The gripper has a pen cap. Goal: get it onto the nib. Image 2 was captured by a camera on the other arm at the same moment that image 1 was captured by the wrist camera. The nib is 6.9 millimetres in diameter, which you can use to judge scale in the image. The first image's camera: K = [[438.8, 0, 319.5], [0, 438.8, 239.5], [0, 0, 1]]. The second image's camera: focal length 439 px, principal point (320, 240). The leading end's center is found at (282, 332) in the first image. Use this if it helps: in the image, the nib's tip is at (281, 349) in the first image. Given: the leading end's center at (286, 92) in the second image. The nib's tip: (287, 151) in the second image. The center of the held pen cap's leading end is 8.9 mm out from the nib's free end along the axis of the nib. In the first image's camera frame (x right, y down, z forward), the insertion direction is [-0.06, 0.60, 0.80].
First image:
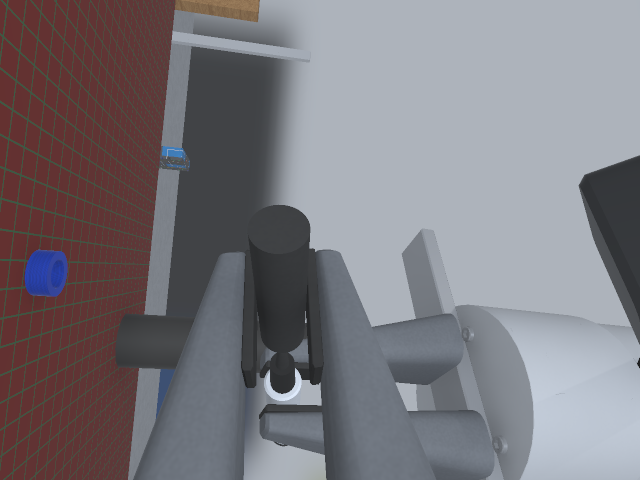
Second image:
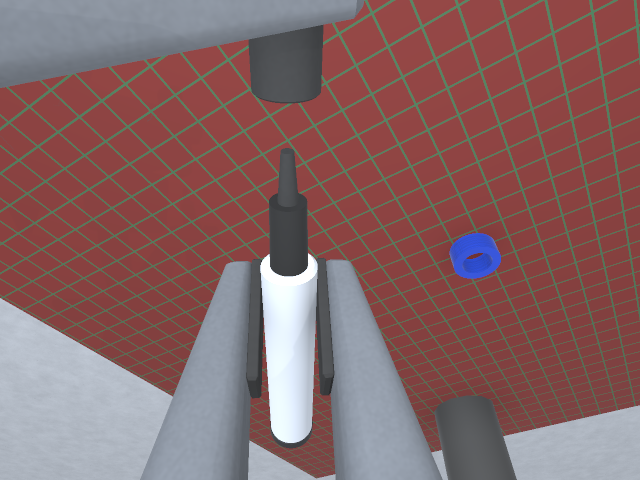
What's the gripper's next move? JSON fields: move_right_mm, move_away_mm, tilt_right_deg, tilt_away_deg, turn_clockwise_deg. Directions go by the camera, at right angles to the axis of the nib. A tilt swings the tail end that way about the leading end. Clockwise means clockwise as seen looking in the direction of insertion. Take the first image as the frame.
{"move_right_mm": -0.3, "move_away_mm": 0.0, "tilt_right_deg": 0, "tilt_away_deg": 0, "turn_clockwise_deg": 0}
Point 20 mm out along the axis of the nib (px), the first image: (280, 308)
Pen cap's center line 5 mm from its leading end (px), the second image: (286, 53)
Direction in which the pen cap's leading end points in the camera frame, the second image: [-0.04, 0.80, 0.60]
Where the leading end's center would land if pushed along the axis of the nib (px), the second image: (287, 151)
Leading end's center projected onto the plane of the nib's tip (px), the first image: (283, 349)
